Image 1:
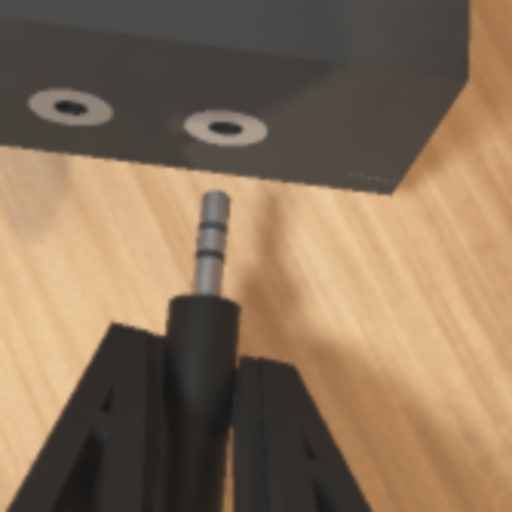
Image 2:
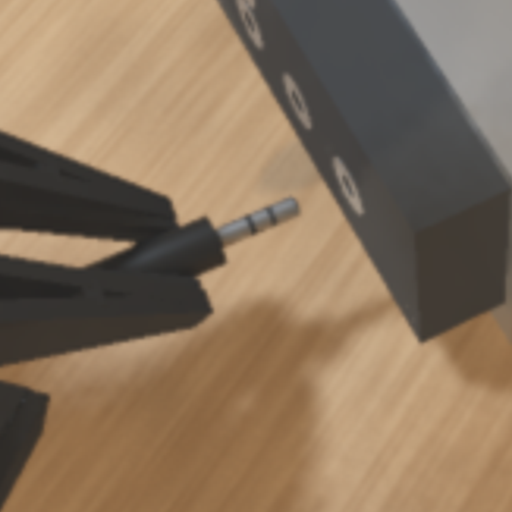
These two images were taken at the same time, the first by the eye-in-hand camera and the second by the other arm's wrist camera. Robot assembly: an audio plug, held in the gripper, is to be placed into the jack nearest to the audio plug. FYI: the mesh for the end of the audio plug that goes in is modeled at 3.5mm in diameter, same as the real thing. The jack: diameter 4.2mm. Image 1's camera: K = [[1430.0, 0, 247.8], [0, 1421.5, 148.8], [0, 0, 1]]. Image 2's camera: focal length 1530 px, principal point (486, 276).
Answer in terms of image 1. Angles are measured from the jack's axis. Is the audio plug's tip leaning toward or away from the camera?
It's leaning away from the camera.
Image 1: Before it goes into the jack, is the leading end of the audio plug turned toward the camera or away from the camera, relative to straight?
away
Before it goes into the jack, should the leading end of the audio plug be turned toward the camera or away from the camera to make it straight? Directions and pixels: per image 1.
toward
